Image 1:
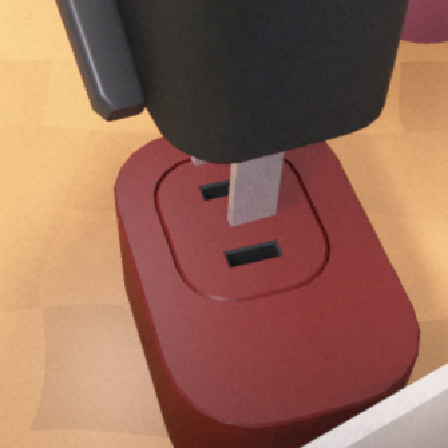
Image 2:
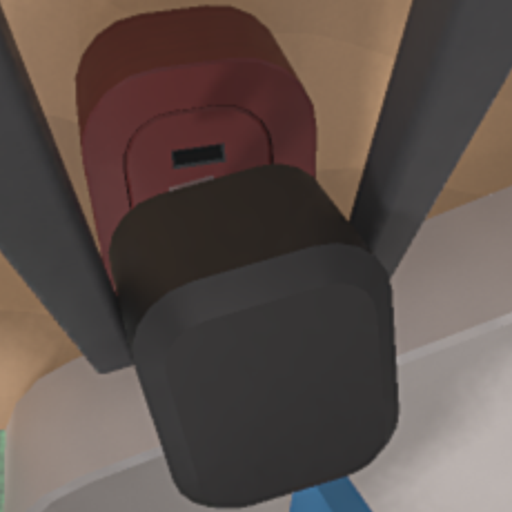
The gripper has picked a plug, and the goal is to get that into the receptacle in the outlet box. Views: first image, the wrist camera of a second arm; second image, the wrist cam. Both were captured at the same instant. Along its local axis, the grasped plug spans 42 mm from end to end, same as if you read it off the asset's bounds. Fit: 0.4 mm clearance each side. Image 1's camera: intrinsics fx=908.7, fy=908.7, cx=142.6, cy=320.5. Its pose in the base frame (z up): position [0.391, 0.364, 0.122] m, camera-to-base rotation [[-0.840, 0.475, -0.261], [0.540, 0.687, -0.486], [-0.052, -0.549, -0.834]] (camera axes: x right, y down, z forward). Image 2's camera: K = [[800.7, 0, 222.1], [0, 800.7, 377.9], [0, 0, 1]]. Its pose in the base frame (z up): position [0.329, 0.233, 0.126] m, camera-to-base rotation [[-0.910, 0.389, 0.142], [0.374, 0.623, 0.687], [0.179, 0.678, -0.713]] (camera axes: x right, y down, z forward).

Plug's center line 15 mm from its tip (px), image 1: (239, 97)
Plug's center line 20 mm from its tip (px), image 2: (233, 297)
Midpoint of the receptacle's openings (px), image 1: (239, 219)
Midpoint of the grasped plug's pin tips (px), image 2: (200, 225)
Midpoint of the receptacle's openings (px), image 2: (202, 194)
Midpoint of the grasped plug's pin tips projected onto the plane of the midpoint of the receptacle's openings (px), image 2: (192, 197)
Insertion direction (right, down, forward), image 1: [0.05, 0.55, 0.83]

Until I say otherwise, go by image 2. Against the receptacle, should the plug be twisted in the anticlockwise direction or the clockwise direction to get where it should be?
clockwise

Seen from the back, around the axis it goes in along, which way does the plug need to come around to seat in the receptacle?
Clockwise
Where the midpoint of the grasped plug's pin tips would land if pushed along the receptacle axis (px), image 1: (230, 223)
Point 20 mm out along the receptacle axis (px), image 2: (226, 272)
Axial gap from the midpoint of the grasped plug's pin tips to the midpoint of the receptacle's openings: 7.6 mm
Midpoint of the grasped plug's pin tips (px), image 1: (232, 188)
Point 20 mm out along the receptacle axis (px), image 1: (245, 117)

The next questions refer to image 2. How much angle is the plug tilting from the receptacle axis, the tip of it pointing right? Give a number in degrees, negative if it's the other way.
-4

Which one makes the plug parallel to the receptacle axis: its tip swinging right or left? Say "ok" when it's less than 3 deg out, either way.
Right

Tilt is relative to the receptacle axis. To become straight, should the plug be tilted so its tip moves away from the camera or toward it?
It should be tilted so its tip moves toward the camera.

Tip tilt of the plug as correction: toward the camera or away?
As correction, the tip should be tilted 5° toward the camera.

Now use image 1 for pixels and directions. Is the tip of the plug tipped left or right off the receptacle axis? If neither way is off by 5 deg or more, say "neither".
neither
